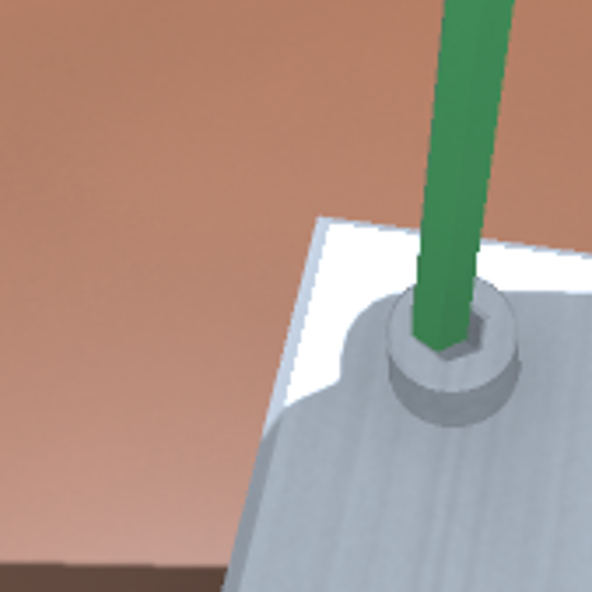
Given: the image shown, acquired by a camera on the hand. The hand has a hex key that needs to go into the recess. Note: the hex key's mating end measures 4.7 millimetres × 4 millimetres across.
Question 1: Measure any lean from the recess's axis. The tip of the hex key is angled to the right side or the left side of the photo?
It is angled to the left side.
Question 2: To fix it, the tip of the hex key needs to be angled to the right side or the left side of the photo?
It needs to be angled to the right side.
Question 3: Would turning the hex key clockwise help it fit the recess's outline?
Yes.
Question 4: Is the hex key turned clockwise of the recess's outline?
No.
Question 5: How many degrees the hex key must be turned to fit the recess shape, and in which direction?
8.4° clockwise
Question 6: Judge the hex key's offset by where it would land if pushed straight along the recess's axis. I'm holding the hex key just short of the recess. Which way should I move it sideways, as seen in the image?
Right.
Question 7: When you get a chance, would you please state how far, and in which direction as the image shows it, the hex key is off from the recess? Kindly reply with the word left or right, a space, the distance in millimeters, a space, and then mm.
left 1 mm
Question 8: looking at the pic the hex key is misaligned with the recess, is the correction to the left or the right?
to the right
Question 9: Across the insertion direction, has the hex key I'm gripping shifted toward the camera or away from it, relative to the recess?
It has shifted toward the camera.
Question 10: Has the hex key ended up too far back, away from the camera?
No
